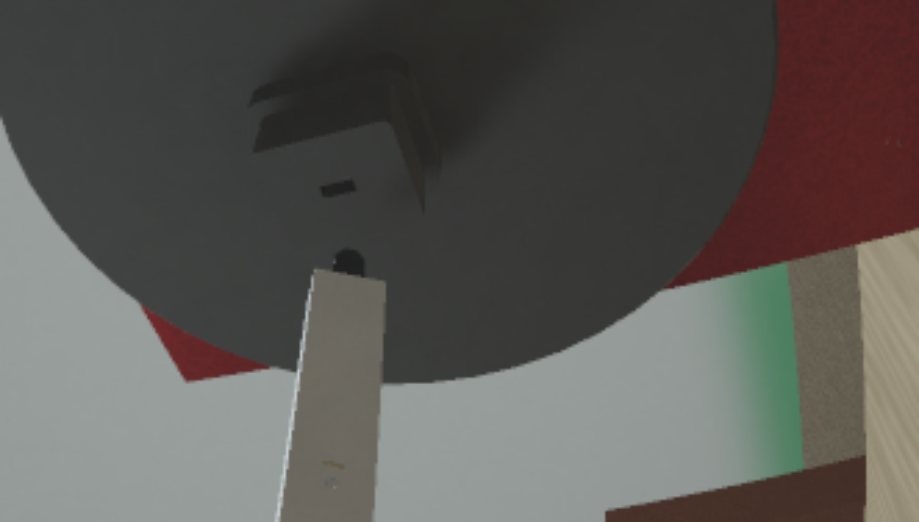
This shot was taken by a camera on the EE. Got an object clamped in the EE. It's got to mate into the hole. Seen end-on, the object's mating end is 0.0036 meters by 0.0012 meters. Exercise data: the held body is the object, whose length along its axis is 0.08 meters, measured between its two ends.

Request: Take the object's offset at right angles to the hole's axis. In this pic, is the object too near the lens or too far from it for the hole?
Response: Too far
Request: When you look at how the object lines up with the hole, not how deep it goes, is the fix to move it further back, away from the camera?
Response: No
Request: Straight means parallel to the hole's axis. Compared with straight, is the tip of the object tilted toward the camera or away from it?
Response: The tip is tilted 2° away from the camera.
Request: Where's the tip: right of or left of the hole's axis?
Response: Right
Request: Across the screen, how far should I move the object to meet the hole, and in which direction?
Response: 2.4 mm to the left
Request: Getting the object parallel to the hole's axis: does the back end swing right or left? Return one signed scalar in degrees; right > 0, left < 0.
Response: -1
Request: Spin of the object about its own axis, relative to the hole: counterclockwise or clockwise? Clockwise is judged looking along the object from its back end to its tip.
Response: Clockwise
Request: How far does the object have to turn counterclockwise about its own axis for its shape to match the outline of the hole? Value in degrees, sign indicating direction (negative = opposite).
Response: 30
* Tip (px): (350, 250)
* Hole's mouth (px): (338, 188)
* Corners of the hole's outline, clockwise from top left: (319, 187), (352, 179), (357, 190), (323, 198)
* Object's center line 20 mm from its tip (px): (339, 368)
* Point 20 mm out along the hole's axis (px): (320, 303)
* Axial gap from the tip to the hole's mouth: 3.4 mm
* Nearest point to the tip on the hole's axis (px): (335, 206)
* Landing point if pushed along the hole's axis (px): (352, 232)
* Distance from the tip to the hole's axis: 6.6 mm
